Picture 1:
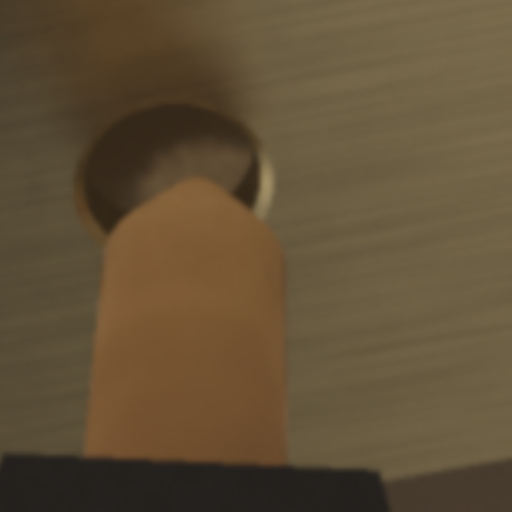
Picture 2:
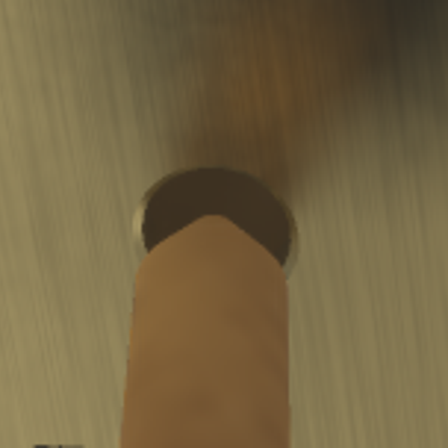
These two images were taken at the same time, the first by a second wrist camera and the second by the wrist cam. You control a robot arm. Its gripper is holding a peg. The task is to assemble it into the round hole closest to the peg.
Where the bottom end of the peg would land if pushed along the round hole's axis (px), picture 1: (195, 185)
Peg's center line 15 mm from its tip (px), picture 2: (207, 388)
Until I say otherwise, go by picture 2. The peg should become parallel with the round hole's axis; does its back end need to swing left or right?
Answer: Left
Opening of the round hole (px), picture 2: (215, 238)
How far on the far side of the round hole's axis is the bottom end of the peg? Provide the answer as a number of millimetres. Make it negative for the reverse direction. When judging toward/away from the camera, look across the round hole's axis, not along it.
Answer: -1.3
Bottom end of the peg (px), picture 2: (213, 232)
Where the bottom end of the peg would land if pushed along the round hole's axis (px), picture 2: (215, 222)
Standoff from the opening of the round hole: 1.3 mm
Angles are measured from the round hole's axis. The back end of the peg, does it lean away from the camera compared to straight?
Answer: Yes
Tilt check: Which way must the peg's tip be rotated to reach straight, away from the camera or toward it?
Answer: The tip must be rotated 6° away from the camera.
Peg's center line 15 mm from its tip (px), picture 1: (188, 383)
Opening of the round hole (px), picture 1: (173, 186)
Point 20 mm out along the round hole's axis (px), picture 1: (204, 413)
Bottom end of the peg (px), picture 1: (197, 198)
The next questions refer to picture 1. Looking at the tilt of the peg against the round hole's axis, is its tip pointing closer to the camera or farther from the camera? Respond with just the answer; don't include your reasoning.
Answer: Closer
